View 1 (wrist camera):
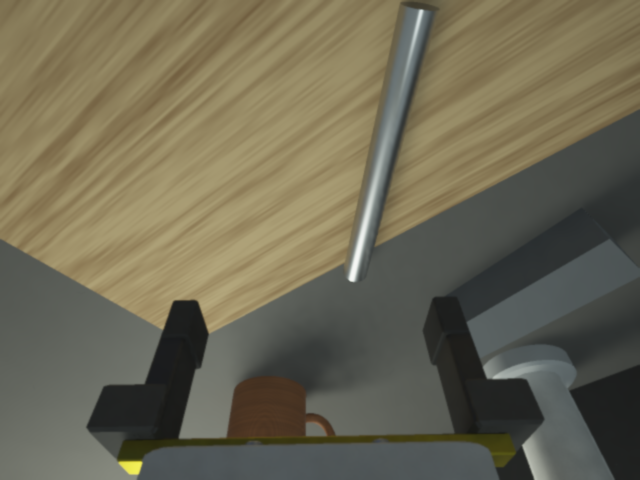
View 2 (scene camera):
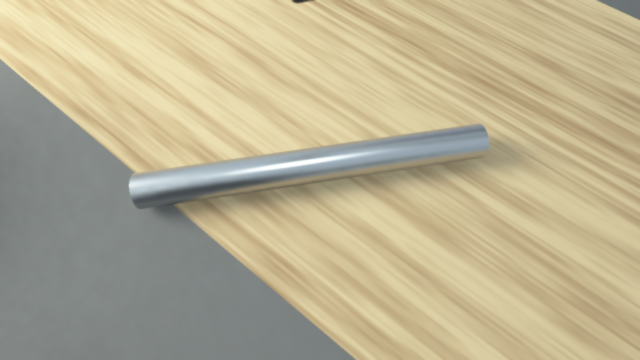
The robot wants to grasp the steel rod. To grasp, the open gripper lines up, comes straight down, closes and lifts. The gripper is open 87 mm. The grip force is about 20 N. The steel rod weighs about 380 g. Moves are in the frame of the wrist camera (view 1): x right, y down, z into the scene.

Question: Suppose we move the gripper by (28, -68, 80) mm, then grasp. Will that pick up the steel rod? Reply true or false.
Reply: false
